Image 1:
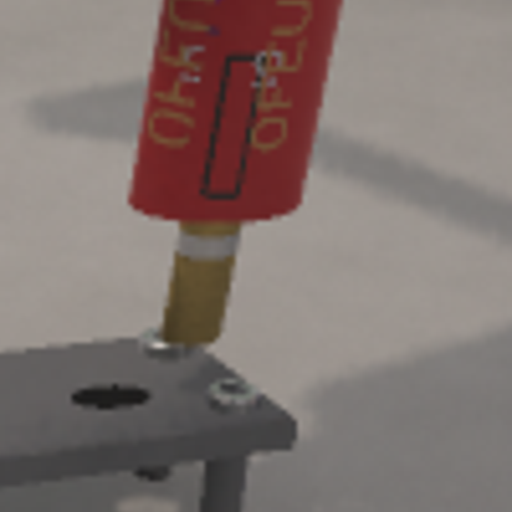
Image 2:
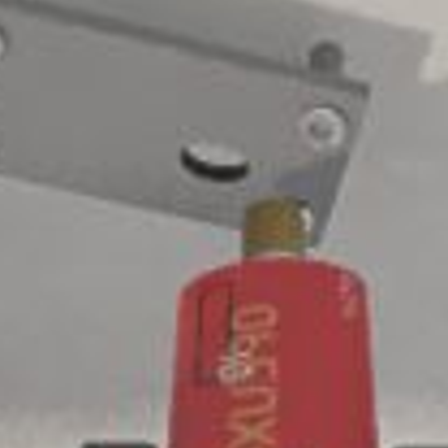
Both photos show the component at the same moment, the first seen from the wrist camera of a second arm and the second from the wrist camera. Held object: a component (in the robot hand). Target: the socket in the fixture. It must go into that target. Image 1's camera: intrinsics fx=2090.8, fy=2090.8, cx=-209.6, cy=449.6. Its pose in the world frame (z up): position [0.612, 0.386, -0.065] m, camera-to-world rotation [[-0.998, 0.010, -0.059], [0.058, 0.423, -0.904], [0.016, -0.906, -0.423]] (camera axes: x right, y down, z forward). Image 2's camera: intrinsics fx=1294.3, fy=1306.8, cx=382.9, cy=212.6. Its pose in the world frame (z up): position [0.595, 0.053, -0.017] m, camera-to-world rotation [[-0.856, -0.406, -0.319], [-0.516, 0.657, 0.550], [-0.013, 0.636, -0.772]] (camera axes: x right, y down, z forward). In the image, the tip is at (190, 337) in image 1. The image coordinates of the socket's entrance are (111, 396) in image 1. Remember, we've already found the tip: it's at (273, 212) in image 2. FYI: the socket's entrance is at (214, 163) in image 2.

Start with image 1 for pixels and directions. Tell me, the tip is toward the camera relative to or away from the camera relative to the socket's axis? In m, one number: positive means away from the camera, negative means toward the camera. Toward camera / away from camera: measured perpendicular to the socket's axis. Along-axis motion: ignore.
0.0039

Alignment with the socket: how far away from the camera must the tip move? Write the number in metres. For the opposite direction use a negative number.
-0.0039
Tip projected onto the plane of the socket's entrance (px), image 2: (276, 182)
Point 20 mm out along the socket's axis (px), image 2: (196, 257)

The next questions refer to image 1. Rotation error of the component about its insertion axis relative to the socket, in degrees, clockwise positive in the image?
-19

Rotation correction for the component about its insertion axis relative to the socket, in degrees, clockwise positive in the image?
+19

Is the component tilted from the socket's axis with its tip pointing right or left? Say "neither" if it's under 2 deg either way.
Left

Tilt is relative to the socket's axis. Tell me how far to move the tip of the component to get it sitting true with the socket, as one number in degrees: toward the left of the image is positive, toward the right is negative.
-4°
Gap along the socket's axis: 0.0067 m
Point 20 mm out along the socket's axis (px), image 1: (125, 235)
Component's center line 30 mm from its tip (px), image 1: (237, 88)
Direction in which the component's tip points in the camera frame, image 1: [-0.10, 0.91, 0.41]
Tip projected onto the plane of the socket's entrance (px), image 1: (184, 390)

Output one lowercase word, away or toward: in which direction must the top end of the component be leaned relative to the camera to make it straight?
toward

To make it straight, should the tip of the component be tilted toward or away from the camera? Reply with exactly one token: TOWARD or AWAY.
AWAY
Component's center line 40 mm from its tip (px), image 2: (272, 440)
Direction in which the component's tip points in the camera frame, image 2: [-0.06, -0.66, 0.75]

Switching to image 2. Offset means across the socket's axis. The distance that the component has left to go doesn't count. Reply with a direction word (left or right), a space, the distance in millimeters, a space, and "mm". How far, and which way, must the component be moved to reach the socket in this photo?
left 9.2 mm

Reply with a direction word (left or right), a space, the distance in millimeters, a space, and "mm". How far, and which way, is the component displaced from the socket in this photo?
right 9.2 mm
